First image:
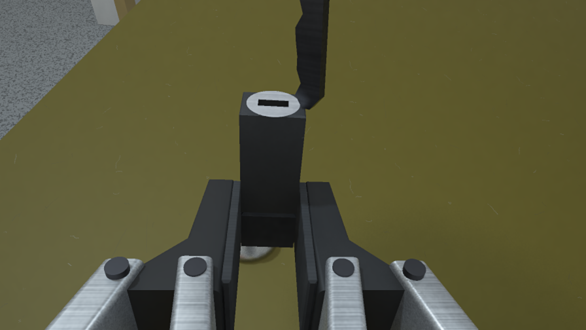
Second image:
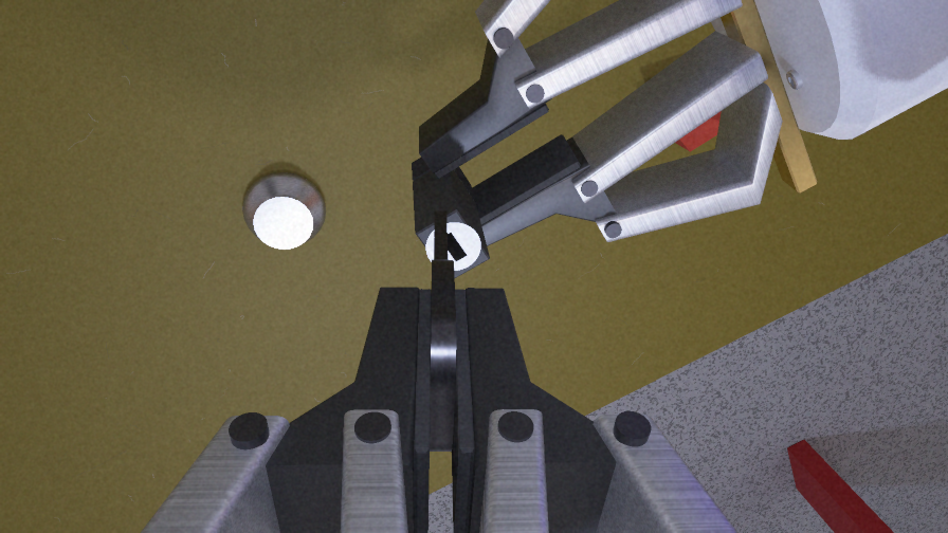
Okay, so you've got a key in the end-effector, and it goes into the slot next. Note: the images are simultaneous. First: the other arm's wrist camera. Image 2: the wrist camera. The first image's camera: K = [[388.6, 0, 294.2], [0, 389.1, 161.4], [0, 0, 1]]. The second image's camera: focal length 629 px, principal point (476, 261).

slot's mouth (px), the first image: (273, 103)
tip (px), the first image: (308, 107)
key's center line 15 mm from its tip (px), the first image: (310, 43)
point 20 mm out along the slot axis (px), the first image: (276, 19)
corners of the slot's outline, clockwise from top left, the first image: (258, 99), (288, 101), (288, 107), (257, 105)
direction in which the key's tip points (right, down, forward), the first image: [-0.01, 0.85, 0.52]
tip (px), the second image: (440, 217)
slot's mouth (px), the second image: (453, 247)
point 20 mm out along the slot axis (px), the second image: (460, 292)
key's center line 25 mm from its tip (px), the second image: (440, 284)
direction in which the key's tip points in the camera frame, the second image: [-0.05, -0.58, 0.81]
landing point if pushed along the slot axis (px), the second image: (440, 216)
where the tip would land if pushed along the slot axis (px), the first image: (308, 108)
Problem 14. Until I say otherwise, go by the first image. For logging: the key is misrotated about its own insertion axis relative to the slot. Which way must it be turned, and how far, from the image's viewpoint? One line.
counterclockwise 33 degrees
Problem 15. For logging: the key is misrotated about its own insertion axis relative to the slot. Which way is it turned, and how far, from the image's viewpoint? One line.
clockwise 33 degrees
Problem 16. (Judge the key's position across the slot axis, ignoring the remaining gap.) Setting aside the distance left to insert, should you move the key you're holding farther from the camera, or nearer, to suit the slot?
Farther
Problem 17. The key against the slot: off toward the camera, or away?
toward the camera
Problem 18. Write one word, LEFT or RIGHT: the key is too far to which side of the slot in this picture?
RIGHT
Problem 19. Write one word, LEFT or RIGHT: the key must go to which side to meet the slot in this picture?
LEFT
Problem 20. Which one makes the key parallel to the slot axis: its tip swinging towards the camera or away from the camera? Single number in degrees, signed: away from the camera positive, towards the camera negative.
+6
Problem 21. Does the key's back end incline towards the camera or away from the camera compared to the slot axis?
away
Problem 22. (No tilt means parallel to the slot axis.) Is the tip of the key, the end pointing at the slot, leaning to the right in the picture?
Yes
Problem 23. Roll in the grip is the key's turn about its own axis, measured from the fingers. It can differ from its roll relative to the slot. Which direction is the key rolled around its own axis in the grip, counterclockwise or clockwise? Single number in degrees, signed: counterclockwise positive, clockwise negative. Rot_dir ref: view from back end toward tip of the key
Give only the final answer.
0
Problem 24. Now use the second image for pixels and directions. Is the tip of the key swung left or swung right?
It's swung right.
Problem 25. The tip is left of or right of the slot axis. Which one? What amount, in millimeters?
left, 2.0 mm
